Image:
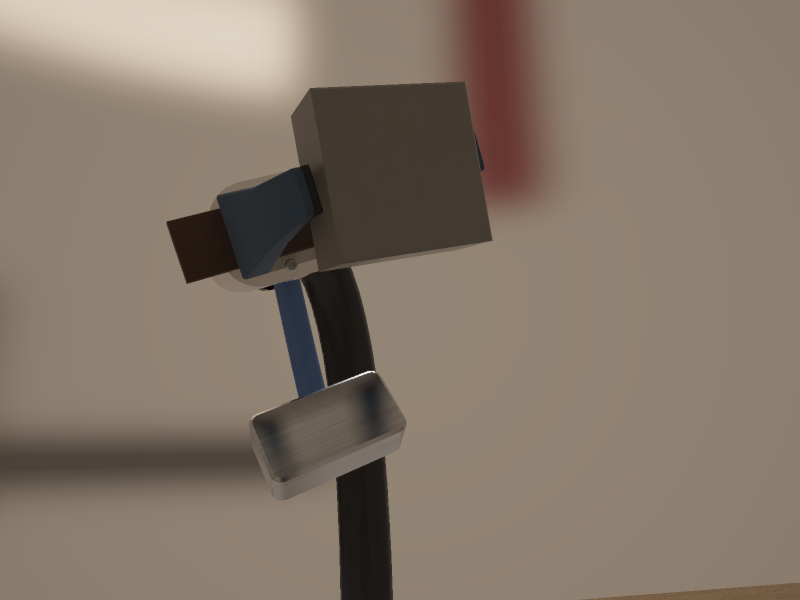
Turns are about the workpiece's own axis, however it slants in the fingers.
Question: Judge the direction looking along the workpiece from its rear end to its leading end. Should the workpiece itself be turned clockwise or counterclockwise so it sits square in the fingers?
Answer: Clockwise

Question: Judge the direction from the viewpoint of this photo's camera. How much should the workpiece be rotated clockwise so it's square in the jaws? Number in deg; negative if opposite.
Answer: -8

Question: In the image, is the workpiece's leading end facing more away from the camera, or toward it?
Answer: Toward

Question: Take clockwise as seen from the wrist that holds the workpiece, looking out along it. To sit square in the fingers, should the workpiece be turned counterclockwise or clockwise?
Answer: Clockwise
